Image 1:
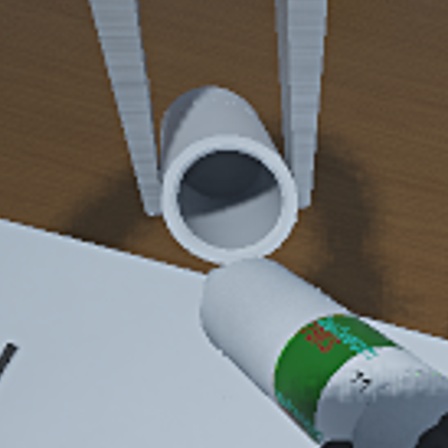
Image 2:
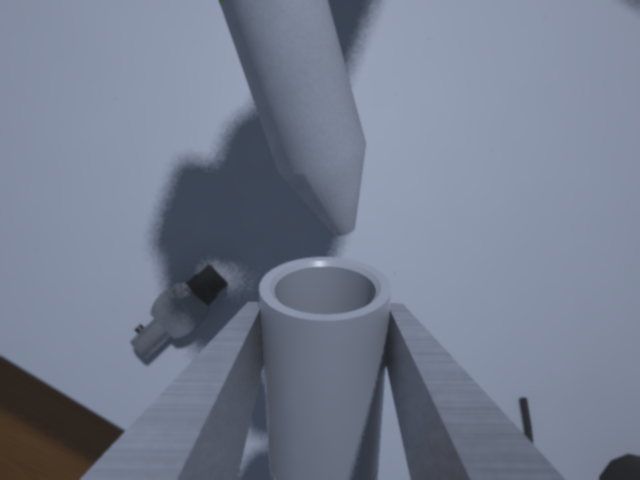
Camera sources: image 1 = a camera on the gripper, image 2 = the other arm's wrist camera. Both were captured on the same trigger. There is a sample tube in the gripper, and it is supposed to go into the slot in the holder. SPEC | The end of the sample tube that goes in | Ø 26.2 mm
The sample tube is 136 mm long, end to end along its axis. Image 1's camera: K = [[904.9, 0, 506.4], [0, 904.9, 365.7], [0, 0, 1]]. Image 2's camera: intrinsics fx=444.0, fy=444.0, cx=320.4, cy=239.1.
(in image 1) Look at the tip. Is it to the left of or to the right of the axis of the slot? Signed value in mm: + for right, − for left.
-7.8
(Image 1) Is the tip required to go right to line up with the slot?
yes
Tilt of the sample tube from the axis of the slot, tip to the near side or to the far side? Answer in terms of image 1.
near side
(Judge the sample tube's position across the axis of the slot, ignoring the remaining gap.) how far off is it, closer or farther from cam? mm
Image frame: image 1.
farther, 18.5 mm
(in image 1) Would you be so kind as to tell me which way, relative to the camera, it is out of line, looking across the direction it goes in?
Away from the camera
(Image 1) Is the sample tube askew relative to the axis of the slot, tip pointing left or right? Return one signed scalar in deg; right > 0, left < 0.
-17
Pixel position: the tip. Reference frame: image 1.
[217, 280]
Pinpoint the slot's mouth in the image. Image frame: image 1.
[231, 201]
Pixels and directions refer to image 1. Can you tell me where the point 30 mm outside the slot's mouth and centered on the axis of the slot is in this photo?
[239, 231]
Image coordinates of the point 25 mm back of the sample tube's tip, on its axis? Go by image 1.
[253, 309]
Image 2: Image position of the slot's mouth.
[325, 284]
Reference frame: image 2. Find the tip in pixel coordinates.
[344, 231]
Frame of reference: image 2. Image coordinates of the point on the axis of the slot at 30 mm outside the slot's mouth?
[325, 176]
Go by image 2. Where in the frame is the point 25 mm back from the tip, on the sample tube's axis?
[320, 152]
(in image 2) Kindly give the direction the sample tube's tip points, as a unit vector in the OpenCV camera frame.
[0.29, 0.89, 0.35]
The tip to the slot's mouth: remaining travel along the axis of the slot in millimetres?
8.0 mm
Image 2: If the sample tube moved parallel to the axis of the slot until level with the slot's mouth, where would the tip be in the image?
[344, 255]
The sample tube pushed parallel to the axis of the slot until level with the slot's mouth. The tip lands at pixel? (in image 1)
[215, 271]
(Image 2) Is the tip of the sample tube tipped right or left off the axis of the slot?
right
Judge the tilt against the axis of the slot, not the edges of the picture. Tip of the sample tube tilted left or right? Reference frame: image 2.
Right
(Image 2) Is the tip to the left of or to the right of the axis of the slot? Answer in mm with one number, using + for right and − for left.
5.3
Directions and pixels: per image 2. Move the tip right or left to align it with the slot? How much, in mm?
left, 5.3 mm
